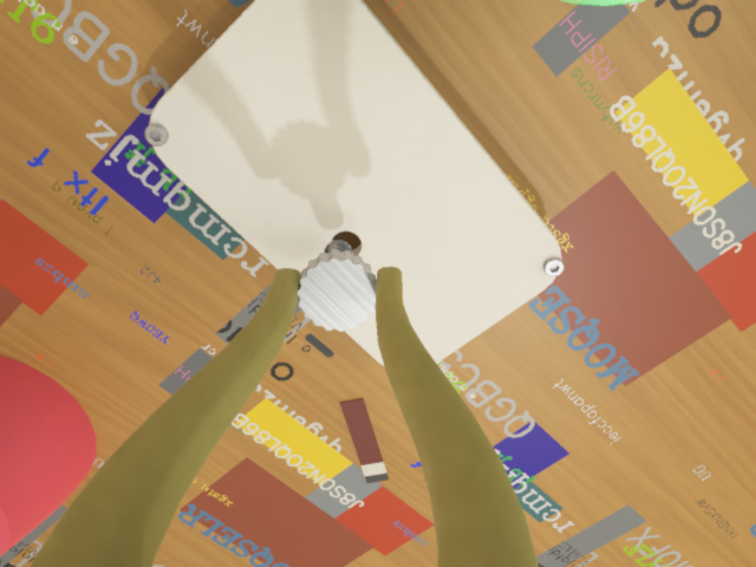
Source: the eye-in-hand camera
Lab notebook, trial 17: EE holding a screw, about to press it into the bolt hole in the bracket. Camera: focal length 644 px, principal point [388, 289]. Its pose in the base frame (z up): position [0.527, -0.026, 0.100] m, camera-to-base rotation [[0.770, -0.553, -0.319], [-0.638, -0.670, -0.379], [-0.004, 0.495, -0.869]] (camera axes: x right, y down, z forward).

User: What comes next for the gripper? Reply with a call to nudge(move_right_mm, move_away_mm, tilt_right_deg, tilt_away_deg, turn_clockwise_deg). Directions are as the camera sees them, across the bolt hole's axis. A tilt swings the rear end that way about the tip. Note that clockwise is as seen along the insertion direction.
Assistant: nudge(2.0, 2.5, -3, 6, 0)

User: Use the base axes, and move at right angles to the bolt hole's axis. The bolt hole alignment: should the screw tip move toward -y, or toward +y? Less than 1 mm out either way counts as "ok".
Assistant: -y

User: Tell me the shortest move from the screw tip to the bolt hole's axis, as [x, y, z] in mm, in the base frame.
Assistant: [-0.6, -3.1, 0.0]

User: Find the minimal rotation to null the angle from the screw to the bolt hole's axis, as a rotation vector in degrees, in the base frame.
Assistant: [1, -6, 0]

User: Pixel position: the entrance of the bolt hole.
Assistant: [346, 245]

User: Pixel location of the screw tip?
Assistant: [338, 252]

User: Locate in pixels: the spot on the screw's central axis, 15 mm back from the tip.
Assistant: [338, 273]

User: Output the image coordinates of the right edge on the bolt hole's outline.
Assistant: [361, 247]

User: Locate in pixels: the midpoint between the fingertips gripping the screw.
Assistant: [339, 278]

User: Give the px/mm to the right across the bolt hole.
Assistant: 3.4

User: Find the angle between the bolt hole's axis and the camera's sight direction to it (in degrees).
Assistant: 26

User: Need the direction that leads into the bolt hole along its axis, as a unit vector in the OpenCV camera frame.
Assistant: [0.00, -0.50, 0.87]

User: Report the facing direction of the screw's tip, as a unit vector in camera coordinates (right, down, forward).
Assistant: [-0.07, -0.42, 0.91]

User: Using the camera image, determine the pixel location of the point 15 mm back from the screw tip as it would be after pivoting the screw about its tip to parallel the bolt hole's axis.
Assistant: [334, 278]

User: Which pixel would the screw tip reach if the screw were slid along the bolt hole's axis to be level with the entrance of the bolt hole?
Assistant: [340, 236]
